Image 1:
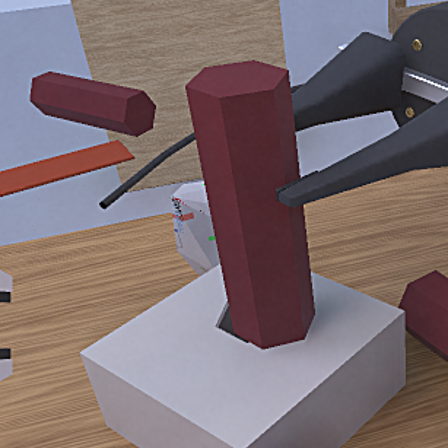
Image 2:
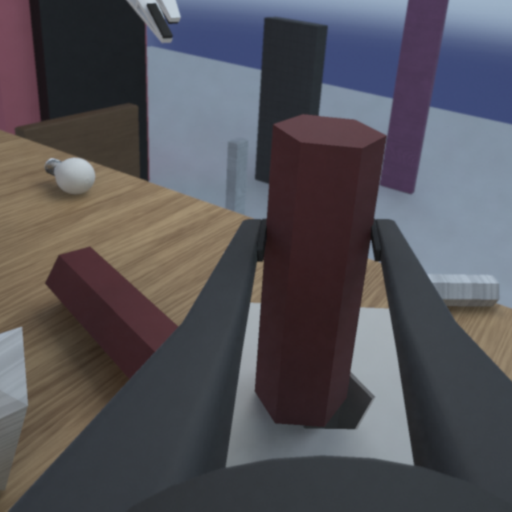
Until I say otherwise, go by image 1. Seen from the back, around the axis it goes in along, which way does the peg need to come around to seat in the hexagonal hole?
Counterclockwise

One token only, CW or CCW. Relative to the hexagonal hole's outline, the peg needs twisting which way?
CCW

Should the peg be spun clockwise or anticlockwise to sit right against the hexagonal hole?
anticlockwise

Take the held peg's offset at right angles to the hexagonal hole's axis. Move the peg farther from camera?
Yes

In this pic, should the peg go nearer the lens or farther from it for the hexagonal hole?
Farther

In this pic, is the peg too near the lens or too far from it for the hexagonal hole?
Too near

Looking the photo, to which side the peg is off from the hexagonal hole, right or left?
Right

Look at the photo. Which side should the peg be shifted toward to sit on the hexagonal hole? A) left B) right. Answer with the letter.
A
